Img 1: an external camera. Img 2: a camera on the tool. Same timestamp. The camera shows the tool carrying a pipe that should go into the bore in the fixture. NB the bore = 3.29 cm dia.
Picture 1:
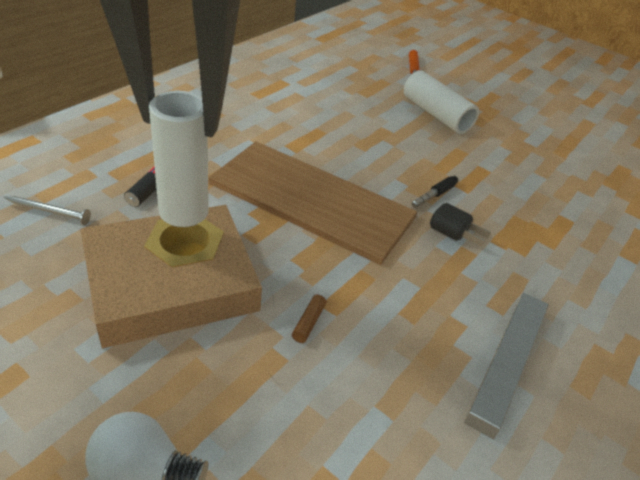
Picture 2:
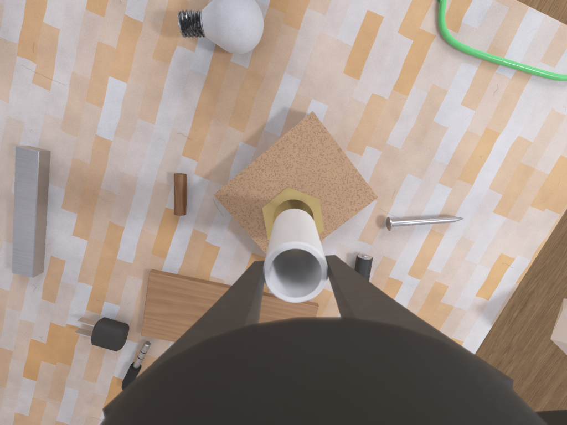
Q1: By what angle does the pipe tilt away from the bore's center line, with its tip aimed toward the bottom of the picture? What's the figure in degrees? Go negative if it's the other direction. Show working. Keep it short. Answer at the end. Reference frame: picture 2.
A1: Tip at (294,229)
50 mm back along its center line: (294,253)
If it were straight, that would be at (296,254)
The difference has a component of 1.3 px toward the top of the picture
At about 1.67 px/mm, that's 1.3 / 1.67 = 0.8 mm
Its back end leans asin(0.8 / 50) = 1° that way, so its tip points toward the bottom of the picture
Answer: 1
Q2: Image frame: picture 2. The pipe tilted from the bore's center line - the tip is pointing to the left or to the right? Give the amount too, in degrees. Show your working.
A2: Tip at (294,229)
50 mm back along its center line: (294,253)
If it were straight, that would be at (296,254)
The difference has a component of 1.9 px to the left
At about 1.78 px/mm, that's 1.9 / 1.78 = 1.1 mm
Its back end leans asin(1.1 / 50) = 1° that way, so its tip points to the right
Answer: Right, 1°
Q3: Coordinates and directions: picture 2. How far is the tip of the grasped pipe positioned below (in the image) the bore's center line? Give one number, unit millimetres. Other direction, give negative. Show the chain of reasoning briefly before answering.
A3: Tip at (294,229), bore at (293,219)
Gap along the axis ≈ 24.1 mm
Pushed straight in, it lands at (293,221)
Its miss has a component of 1.7 px toward the bottom of the picture
Scale that way ≈ 1.2 px/mm
Offset = 1.7 / 1.2 = 1.4 mm
Answer: 1.4
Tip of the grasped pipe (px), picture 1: (183,210)
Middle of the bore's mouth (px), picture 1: (184,238)
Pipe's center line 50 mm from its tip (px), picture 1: (180,146)
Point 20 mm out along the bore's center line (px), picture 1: (183,216)
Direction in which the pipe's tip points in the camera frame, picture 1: [-0.13, 0.71, 0.69]
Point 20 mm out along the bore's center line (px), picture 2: (293,226)
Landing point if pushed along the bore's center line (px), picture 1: (185,237)
